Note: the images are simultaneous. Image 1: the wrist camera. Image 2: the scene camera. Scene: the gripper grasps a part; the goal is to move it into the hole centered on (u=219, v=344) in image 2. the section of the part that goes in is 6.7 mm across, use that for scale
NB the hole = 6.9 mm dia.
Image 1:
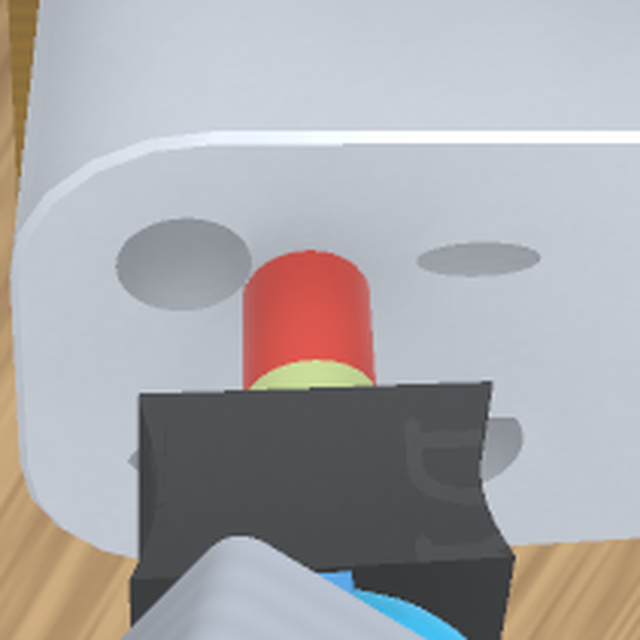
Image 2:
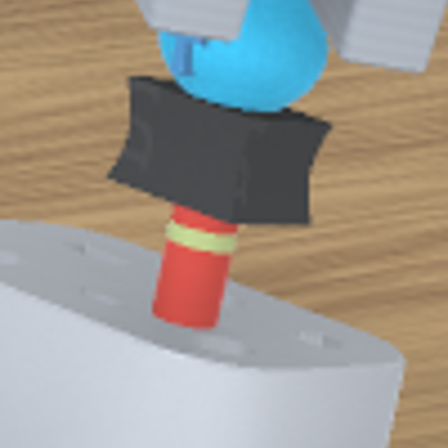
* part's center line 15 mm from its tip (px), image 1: [315, 521]
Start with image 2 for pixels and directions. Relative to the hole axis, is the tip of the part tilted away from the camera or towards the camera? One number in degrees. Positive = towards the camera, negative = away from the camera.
0
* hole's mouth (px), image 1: [184, 265]
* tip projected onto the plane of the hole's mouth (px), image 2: [182, 325]
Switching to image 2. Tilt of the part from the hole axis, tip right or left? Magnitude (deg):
0 deg
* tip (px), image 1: [306, 291]
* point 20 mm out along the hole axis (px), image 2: [261, 143]
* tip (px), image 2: [183, 319]
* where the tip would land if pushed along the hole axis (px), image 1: [305, 283]
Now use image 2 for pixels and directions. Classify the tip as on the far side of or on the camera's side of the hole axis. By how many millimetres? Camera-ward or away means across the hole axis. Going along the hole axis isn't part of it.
far side, 5.2 mm
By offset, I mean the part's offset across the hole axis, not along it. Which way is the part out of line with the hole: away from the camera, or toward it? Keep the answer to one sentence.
It is out of line away from the camera.
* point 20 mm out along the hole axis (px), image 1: [178, 584]
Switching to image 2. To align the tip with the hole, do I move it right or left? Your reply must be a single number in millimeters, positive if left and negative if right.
-3.9
